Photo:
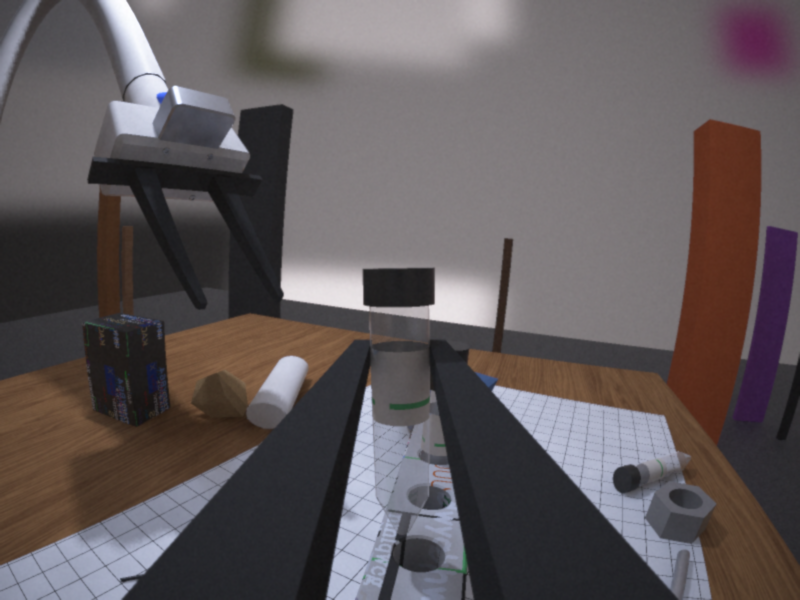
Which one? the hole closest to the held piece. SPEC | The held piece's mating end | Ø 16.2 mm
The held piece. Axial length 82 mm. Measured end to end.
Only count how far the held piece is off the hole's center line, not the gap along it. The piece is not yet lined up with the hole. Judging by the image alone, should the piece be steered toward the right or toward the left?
Toward the right
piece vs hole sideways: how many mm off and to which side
6.2 mm, left
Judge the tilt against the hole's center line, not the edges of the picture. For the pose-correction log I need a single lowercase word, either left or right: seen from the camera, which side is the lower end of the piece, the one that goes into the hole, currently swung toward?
right
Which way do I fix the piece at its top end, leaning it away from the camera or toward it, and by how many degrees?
Toward the camera, 4°
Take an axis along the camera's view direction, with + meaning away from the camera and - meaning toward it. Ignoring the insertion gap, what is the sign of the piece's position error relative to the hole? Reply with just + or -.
-
